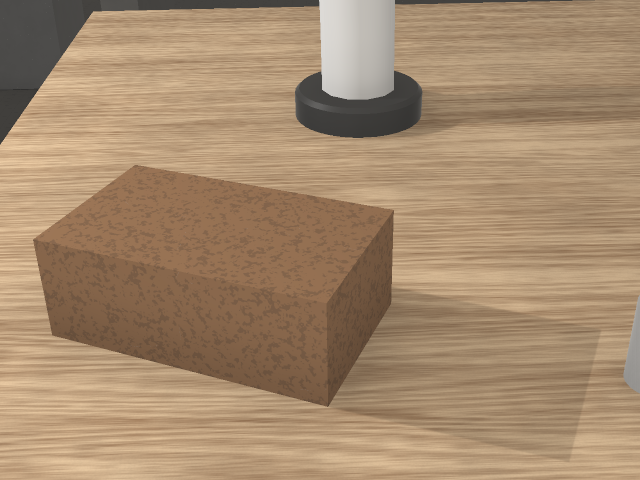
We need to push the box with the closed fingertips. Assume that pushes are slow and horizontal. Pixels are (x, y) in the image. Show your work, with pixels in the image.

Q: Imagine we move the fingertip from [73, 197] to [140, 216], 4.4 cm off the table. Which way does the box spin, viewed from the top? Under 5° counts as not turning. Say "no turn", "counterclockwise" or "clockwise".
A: Center of mass: [221, 273]
Looking along the push, its line passes 0.1 cm right of the center of mass.
That leaves almost no lever to turn it.
Answer: no turn
